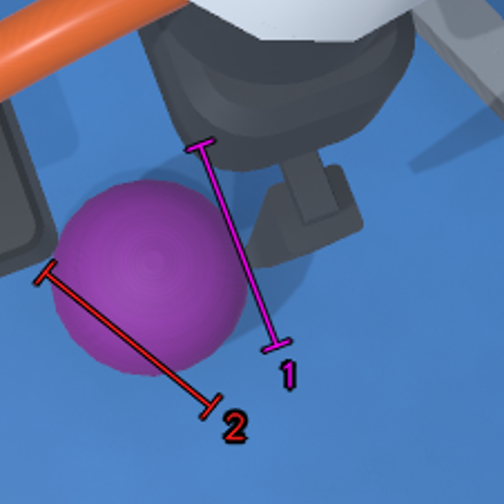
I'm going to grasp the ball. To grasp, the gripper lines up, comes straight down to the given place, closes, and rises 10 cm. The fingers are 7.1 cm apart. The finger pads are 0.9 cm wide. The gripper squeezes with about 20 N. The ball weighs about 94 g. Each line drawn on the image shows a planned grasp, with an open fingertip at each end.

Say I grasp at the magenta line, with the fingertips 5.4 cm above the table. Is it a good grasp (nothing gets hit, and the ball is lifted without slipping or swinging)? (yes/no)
no
